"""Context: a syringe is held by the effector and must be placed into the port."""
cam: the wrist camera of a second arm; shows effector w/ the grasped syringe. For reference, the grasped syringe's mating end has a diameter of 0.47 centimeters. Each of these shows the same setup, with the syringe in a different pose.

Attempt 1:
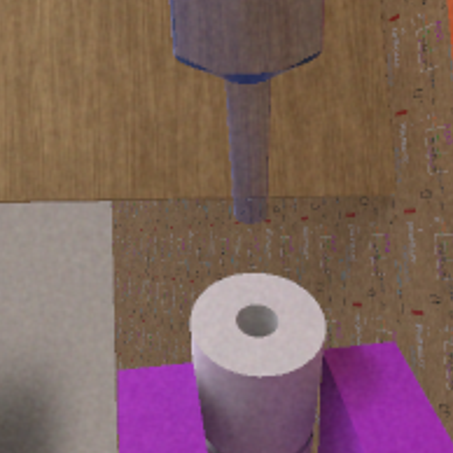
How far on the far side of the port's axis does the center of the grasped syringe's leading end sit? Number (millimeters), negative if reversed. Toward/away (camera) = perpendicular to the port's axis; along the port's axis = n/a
0
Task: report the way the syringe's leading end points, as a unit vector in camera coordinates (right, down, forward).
[0.07, 0.89, 0.45]

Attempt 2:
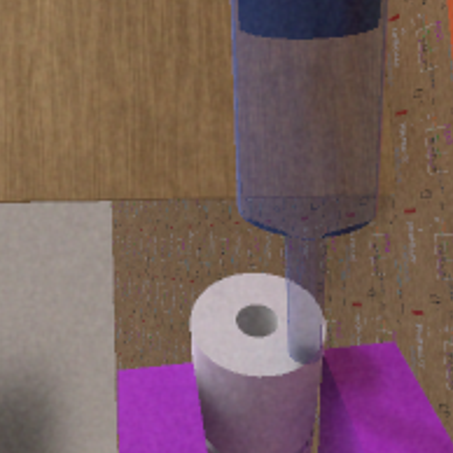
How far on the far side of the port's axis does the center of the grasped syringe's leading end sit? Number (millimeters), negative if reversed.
-5
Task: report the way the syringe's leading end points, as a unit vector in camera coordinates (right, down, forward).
[0.06, 0.93, 0.37]

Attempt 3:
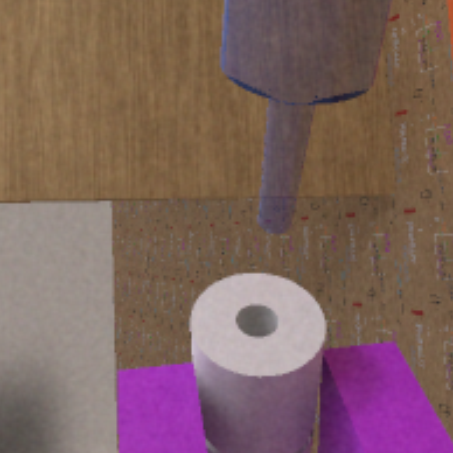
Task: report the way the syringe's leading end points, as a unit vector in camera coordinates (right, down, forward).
[-0.03, 0.83, 0.56]

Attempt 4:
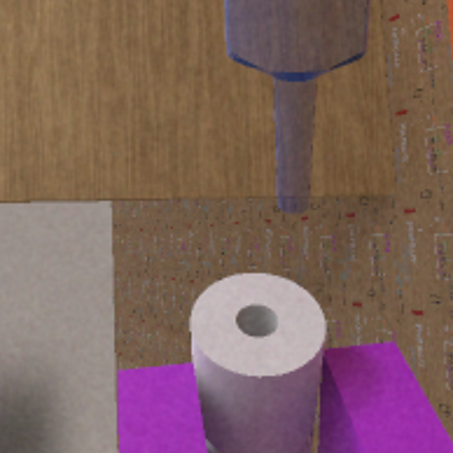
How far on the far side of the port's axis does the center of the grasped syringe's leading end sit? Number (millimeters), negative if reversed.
5
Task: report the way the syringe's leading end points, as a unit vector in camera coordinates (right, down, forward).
[0.07, 0.89, 0.45]

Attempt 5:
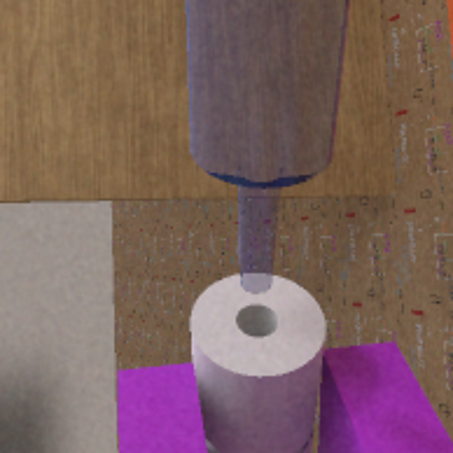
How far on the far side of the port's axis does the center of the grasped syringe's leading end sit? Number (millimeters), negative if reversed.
0
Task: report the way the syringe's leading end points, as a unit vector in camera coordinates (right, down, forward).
[0.04, 0.83, 0.55]

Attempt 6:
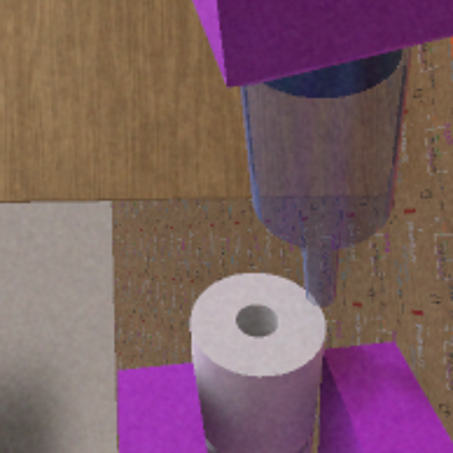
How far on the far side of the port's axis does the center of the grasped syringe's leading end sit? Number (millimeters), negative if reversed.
4
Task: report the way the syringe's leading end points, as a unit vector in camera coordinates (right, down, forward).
[0.15, 0.70, 0.70]

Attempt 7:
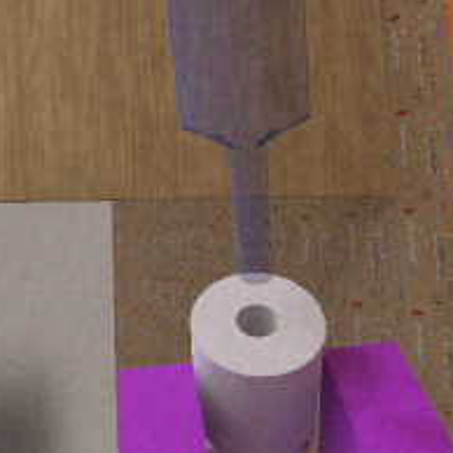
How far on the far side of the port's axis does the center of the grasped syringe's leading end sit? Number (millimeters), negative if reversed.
0
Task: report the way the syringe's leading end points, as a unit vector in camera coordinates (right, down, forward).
[0.10, 0.96, 0.25]

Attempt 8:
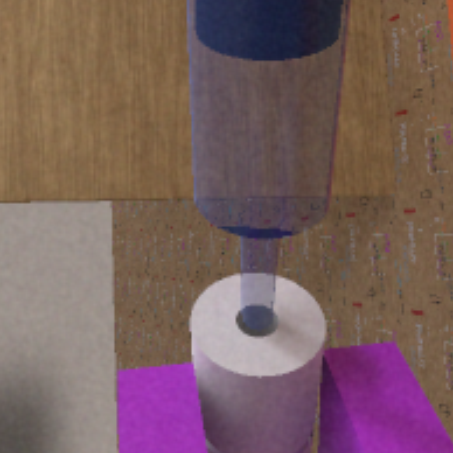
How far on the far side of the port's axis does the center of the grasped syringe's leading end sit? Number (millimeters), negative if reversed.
0
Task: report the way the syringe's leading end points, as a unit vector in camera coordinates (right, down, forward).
[0.05, 0.83, 0.56]
